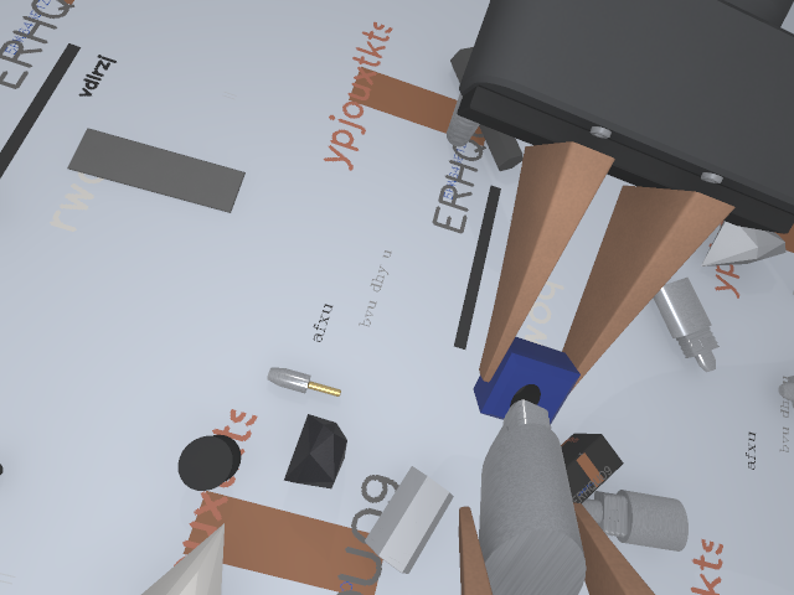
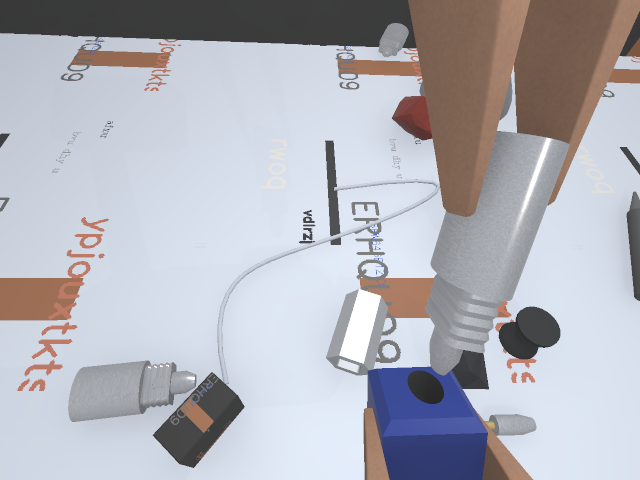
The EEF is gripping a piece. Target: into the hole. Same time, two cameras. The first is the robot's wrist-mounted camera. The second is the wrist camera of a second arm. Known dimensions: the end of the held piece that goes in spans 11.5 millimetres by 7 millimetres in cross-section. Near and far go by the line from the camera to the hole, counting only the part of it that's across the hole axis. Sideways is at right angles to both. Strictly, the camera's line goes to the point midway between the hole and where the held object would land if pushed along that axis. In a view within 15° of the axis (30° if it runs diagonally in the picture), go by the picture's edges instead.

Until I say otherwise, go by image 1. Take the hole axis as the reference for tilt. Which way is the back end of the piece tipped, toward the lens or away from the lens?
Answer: Toward the lens
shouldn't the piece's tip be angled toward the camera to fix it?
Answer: yes
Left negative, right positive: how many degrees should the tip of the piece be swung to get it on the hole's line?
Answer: -10°
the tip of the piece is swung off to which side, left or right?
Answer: right
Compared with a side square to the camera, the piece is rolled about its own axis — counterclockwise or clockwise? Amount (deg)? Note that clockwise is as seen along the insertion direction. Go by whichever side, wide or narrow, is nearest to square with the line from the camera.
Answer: Clockwise, 30°
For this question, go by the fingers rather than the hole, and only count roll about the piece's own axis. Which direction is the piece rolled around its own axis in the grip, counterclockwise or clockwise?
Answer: Clockwise
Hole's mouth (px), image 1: (525, 401)
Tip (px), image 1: (516, 410)
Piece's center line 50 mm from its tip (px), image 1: (526, 544)
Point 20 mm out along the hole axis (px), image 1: (545, 444)
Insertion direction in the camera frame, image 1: [-0.02, -0.39, 0.92]
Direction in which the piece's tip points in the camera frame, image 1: [0.20, -0.32, 0.93]
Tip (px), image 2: (438, 367)
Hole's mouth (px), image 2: (425, 386)
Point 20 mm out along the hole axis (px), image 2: (429, 316)
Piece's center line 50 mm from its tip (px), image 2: (502, 176)
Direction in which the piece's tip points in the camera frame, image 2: [-0.20, 0.94, 0.26]
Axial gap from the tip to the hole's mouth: 4.4 mm
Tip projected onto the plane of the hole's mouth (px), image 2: (437, 381)
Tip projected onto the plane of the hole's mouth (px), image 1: (512, 401)
